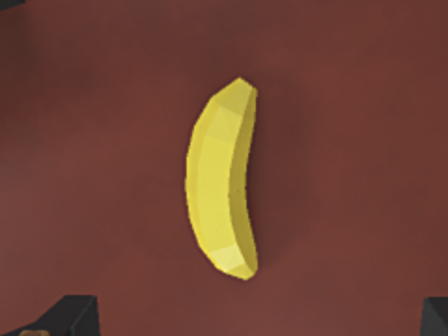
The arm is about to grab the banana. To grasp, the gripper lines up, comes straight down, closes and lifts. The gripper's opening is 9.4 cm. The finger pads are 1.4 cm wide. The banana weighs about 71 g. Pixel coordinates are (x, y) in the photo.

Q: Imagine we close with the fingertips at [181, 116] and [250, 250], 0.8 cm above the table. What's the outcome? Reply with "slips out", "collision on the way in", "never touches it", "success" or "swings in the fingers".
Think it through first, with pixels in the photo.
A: Way in: a finger hits the banana at [239, 266].
Answer: collision on the way in
